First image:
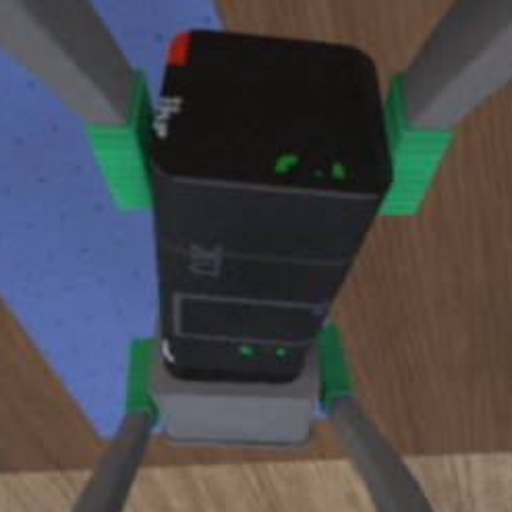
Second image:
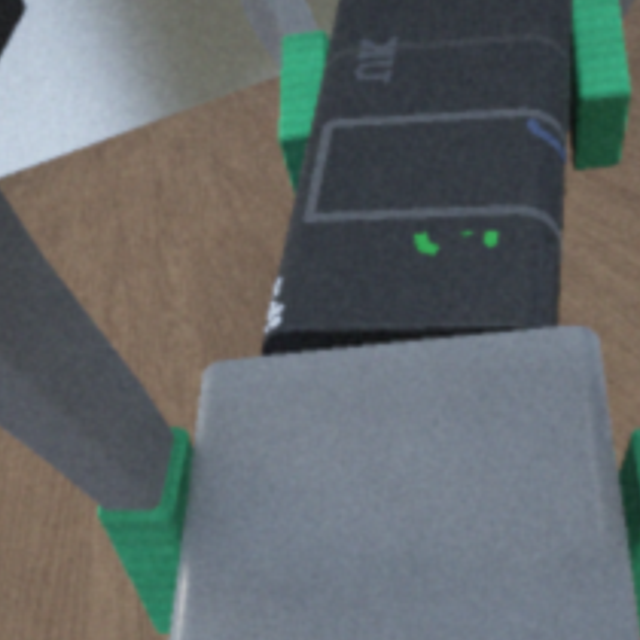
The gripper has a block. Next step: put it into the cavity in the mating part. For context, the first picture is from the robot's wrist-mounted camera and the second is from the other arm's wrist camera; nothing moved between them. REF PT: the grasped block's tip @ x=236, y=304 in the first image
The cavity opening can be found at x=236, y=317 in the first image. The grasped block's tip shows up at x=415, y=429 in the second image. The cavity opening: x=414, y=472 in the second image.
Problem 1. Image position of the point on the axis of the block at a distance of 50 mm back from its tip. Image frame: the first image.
x=256, y=197

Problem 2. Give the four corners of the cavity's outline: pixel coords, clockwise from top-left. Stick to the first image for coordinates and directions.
x=177, y=260, x=302, y=263, x=306, y=385, x=160, y=380

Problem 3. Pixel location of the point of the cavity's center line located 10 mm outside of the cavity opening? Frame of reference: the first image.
x=235, y=301

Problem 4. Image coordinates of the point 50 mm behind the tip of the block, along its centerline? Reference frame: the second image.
x=444, y=198

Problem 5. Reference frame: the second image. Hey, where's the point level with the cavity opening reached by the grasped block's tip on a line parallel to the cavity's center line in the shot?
x=416, y=472

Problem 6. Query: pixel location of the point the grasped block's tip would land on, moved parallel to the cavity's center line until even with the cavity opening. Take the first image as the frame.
x=237, y=317

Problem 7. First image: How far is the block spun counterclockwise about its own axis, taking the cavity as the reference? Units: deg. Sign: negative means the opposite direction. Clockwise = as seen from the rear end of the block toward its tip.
0.0

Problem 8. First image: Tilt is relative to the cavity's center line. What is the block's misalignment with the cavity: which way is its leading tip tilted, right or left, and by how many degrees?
Left, 6.5 degrees

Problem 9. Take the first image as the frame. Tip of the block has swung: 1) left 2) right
1

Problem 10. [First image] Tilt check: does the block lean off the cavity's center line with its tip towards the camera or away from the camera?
away
